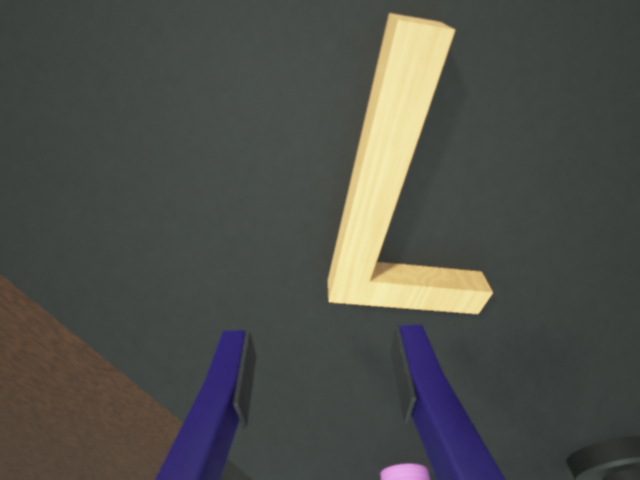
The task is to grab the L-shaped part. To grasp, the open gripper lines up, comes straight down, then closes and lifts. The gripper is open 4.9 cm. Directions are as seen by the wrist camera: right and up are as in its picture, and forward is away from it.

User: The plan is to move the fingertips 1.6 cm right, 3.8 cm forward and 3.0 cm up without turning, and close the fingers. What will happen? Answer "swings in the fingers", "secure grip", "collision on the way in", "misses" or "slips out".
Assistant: secure grip

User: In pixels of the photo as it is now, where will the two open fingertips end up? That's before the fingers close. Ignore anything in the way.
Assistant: (304, 254) and (410, 250)

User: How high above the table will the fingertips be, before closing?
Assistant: 0.8 cm
